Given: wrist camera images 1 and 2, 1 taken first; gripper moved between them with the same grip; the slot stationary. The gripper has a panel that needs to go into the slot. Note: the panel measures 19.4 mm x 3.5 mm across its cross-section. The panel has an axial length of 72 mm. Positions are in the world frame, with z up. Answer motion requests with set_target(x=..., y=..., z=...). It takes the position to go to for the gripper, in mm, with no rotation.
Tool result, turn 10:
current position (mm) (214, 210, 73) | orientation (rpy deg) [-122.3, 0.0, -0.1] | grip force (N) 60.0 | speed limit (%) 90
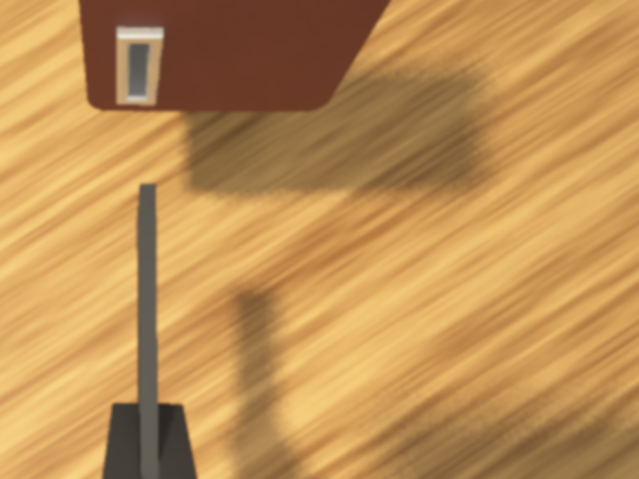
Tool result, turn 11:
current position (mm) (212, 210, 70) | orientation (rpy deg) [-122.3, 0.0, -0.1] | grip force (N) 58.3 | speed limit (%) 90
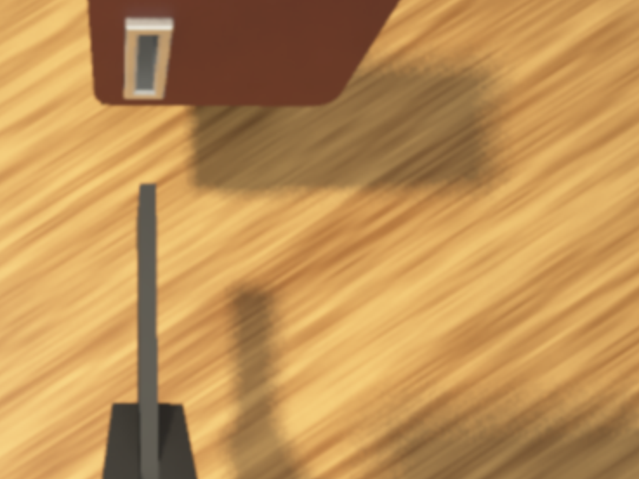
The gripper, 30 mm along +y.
set_target(x=212, y=240, z=70)
